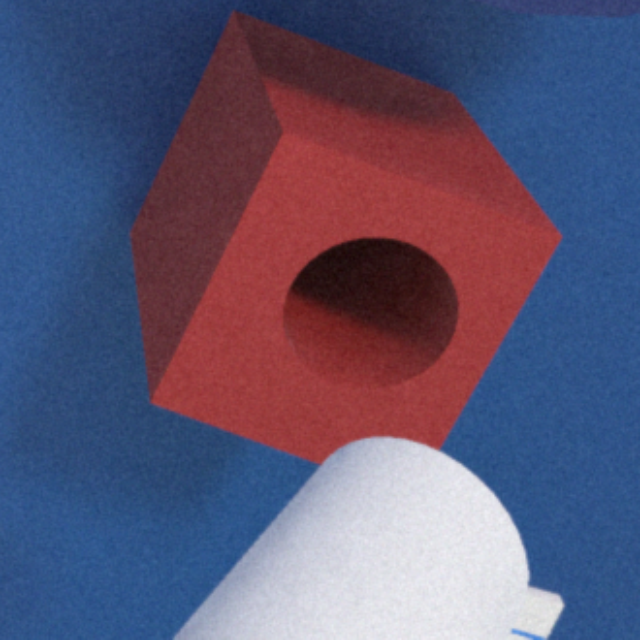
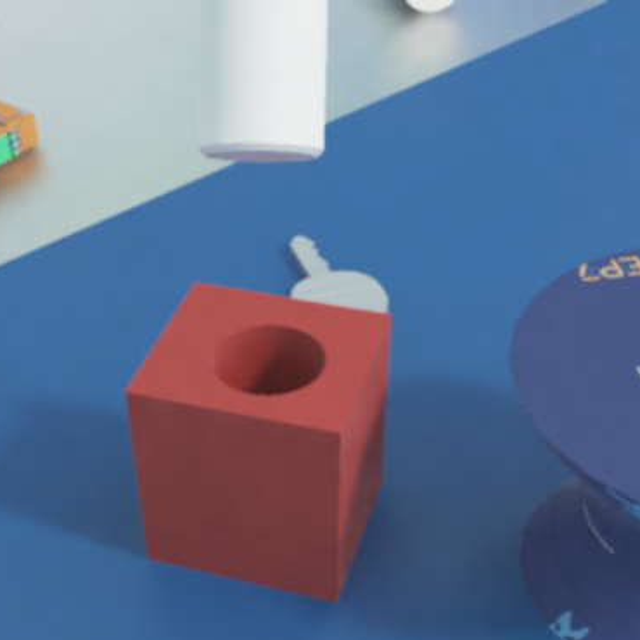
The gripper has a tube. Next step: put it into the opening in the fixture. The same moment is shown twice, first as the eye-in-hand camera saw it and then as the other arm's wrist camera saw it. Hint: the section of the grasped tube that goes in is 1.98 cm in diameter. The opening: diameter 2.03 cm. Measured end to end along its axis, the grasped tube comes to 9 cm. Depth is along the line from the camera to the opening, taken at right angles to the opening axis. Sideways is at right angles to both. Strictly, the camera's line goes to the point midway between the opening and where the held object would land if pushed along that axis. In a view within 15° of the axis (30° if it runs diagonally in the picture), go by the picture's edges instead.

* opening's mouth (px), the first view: [370, 314]
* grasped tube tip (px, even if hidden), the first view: [417, 537]
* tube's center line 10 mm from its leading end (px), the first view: [377, 596]
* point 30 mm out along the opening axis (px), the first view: [443, 485]
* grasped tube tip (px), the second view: [260, 156]
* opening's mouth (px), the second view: [268, 359]
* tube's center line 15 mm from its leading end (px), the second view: [262, 56]
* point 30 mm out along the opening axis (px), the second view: [264, 208]
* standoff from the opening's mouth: 36.8 mm
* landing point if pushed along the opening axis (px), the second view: [266, 344]
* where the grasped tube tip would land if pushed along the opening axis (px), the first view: [333, 315]
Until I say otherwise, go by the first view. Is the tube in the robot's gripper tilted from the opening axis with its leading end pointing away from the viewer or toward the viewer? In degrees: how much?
19° away
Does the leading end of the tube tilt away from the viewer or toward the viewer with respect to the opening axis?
away
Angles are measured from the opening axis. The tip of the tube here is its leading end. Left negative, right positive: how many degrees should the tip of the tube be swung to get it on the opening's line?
-29°
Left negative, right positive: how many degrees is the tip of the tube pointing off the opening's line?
29°
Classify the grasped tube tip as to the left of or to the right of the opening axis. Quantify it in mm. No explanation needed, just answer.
4.0 mm left
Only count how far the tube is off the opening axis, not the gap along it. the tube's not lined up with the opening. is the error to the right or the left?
to the left
